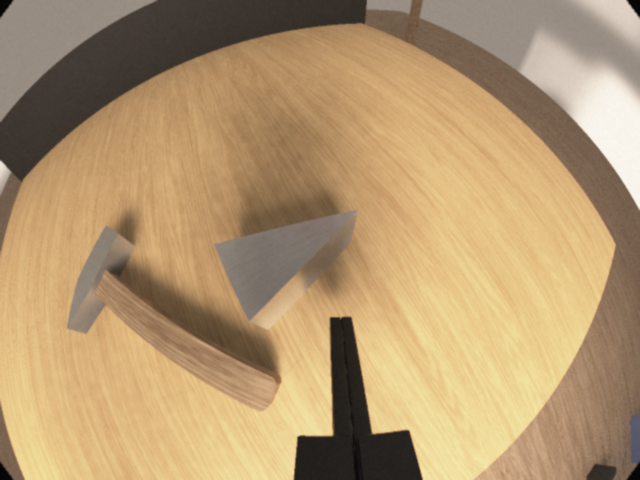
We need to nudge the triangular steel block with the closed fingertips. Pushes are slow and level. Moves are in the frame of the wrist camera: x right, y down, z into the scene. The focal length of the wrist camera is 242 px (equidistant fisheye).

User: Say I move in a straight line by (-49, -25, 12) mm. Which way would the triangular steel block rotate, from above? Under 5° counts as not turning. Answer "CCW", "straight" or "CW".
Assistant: CW

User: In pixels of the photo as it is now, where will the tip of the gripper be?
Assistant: (258, 275)

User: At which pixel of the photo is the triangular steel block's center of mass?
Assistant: (280, 269)
